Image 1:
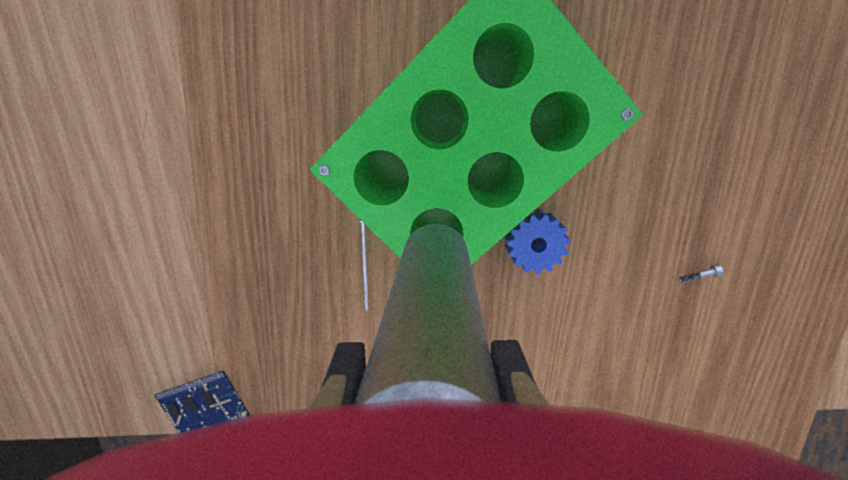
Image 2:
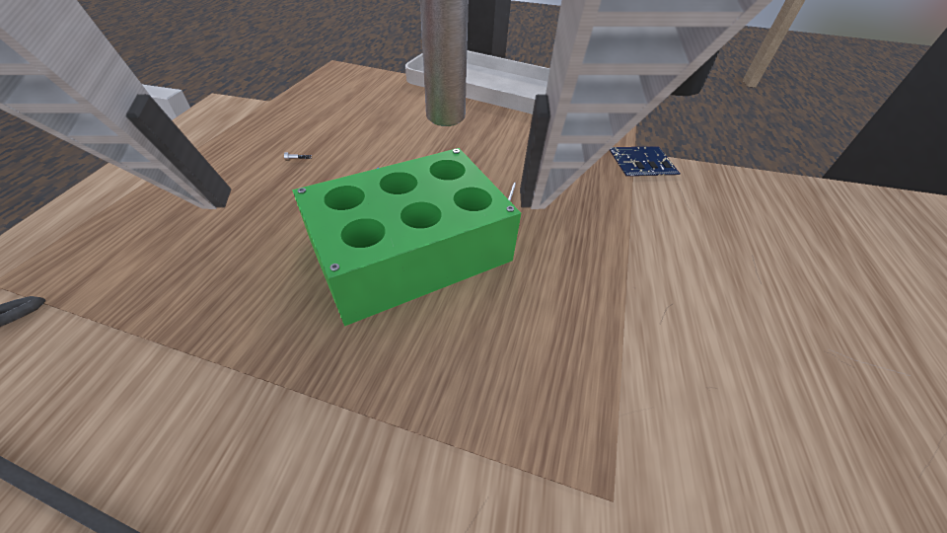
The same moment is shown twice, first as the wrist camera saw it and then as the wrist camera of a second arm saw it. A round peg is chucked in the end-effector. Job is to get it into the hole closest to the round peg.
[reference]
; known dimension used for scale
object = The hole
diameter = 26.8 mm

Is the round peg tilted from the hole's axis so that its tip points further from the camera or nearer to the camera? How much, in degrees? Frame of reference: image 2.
further, 2.1 degrees

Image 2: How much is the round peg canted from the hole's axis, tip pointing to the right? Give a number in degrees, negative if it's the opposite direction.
+0.5

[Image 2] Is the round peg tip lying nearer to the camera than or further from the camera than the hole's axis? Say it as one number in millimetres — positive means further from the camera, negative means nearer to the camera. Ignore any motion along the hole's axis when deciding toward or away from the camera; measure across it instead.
-3.8
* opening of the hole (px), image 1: [436, 234]
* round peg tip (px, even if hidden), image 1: [435, 254]
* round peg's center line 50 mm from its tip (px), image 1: [433, 303]
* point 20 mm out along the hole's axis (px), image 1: [436, 246]
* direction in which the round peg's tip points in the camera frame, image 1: [0.04, -0.25, 0.97]
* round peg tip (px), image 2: [445, 117]
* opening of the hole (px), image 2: [447, 169]
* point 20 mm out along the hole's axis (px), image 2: [447, 145]
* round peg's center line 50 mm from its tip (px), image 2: [444, 34]
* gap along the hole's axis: 42.3 mm
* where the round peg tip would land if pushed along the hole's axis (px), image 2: [446, 172]
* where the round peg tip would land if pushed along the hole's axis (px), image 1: [436, 226]
